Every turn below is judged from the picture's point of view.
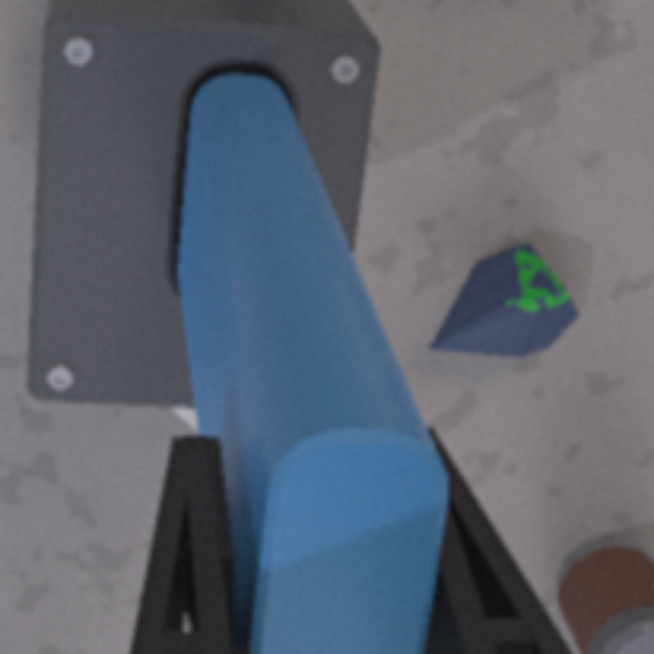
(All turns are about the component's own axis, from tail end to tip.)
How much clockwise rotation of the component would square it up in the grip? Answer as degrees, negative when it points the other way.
-5
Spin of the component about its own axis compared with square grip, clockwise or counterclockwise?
clockwise
